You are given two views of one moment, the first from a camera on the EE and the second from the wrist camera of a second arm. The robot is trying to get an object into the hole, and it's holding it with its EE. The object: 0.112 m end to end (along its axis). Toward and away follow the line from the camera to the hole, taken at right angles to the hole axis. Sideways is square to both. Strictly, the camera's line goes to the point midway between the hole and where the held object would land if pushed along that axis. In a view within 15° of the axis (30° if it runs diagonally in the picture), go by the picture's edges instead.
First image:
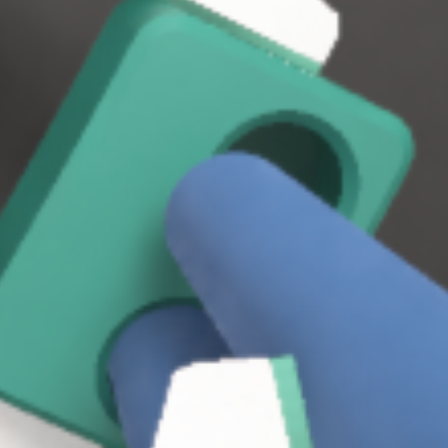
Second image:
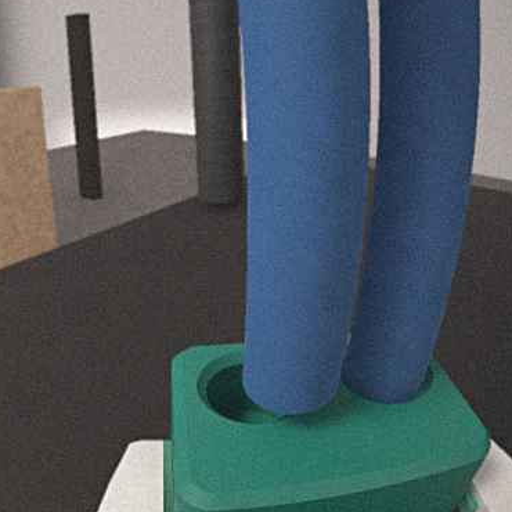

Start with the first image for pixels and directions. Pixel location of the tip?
(231, 219)
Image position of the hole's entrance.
(280, 190)
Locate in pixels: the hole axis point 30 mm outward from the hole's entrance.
(335, 244)
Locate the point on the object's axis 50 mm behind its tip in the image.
(320, 315)
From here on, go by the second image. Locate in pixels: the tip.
(290, 379)
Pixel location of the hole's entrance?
(253, 384)
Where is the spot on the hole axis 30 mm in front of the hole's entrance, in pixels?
(265, 246)
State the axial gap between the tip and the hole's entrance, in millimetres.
5.5 mm
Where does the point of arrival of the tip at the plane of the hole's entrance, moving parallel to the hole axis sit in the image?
(286, 401)
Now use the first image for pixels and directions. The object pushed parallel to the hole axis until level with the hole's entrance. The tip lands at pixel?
(224, 209)
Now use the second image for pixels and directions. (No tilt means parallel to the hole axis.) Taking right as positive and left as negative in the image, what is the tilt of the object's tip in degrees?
2°
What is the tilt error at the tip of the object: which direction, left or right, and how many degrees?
Right, 2°
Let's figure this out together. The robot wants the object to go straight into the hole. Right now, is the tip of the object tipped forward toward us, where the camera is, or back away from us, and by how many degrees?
Back away from us, 2 degrees.
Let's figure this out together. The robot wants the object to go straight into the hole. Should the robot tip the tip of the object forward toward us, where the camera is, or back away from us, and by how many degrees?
Forward toward us, 2 degrees.
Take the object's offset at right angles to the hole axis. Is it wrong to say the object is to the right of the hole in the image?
No
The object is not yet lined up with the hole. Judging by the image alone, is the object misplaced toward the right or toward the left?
Toward the right
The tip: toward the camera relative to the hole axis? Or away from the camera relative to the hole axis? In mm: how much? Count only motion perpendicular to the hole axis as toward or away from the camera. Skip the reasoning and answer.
toward, 3.9 mm
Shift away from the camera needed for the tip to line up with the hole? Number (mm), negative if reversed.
3.9
